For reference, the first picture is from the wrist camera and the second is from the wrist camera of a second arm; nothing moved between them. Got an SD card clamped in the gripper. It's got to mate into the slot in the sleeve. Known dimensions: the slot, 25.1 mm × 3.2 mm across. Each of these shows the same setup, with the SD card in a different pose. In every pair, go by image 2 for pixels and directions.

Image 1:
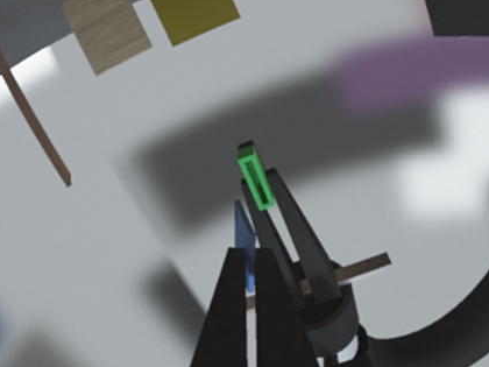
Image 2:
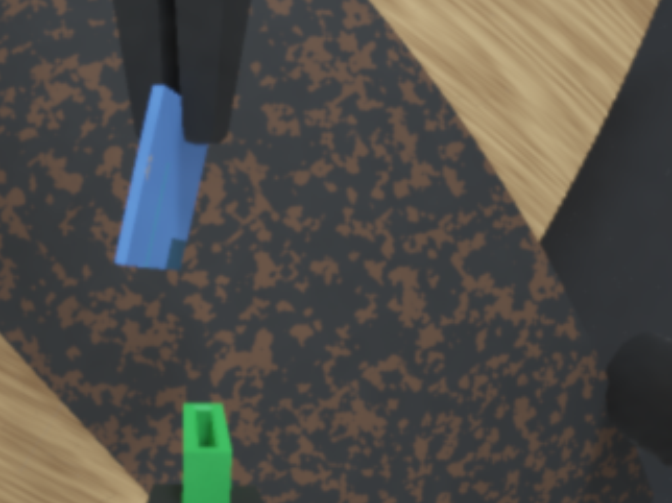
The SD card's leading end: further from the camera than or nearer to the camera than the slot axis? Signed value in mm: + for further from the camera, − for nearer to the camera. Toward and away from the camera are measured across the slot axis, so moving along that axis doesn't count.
-0.8
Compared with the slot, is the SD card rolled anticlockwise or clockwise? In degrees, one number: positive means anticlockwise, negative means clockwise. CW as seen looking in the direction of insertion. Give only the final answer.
-23
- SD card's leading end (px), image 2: [150, 267]

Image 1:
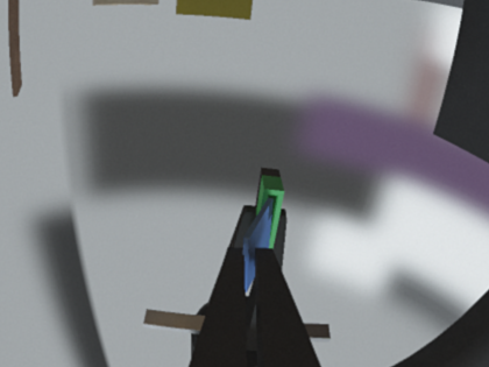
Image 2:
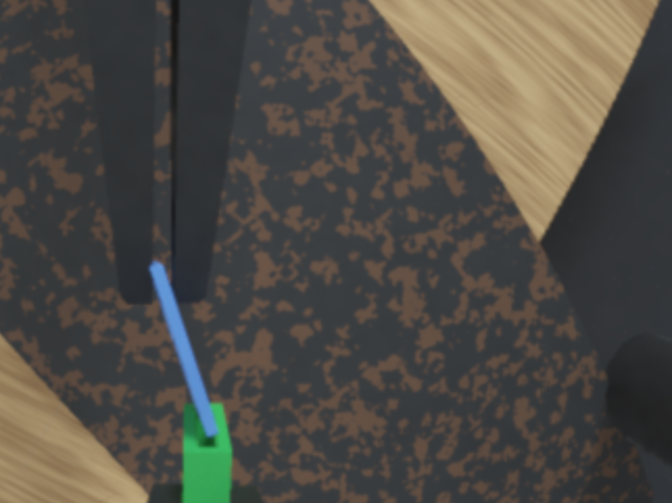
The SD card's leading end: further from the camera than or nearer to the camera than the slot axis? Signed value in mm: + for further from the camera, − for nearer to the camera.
0.2
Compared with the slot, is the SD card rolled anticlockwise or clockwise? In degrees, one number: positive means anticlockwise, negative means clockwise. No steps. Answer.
5
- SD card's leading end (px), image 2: [205, 417]

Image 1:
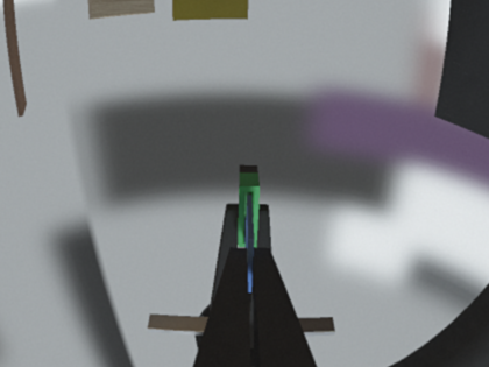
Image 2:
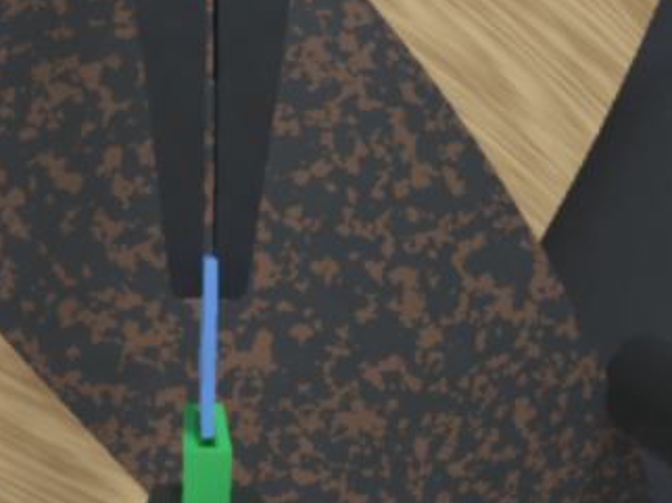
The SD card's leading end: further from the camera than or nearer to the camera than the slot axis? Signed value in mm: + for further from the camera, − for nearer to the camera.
0.0
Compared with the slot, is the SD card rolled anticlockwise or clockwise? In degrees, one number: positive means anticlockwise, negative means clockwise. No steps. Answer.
0
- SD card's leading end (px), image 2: [205, 418]

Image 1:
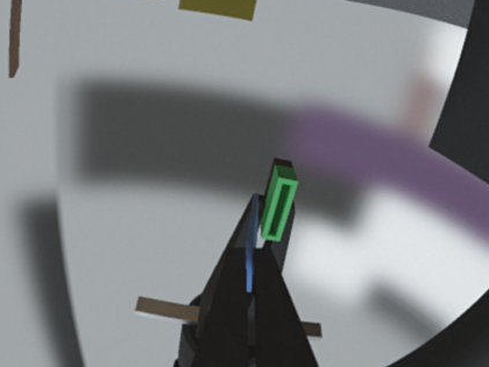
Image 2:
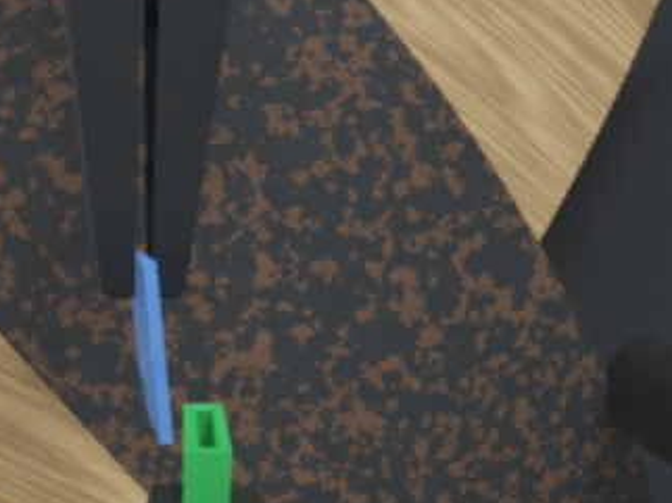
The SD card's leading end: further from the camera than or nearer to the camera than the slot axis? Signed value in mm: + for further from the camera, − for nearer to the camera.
-4.1
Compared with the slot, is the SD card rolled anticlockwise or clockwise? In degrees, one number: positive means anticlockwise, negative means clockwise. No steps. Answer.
11
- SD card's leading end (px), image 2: [156, 420]
